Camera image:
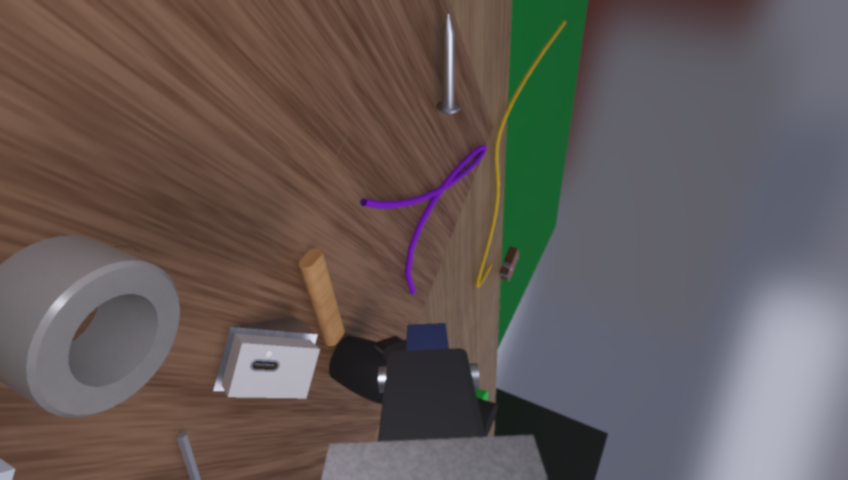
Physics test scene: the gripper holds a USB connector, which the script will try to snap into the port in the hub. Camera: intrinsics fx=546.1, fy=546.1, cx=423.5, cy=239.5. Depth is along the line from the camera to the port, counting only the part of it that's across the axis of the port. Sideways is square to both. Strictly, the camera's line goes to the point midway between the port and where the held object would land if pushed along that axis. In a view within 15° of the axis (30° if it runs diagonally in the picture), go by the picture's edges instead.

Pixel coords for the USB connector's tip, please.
[386, 341]
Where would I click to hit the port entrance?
[265, 365]
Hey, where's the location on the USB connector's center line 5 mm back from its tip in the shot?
[394, 347]
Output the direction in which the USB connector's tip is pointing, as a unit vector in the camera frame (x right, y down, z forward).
[-0.54, -0.20, 0.81]
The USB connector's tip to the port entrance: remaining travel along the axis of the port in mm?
31.3 mm
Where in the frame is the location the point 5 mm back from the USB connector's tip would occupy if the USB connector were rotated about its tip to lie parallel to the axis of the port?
[394, 348]
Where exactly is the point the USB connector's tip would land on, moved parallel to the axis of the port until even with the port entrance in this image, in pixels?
[343, 308]
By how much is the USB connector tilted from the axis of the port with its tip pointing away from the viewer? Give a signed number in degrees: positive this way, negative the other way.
0.5
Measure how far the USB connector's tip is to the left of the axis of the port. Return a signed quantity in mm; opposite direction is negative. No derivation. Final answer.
-31.2
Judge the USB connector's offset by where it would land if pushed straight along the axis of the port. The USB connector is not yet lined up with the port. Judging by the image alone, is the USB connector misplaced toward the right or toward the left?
Toward the right
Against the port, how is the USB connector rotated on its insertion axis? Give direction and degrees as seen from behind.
Anticlockwise 21.9°
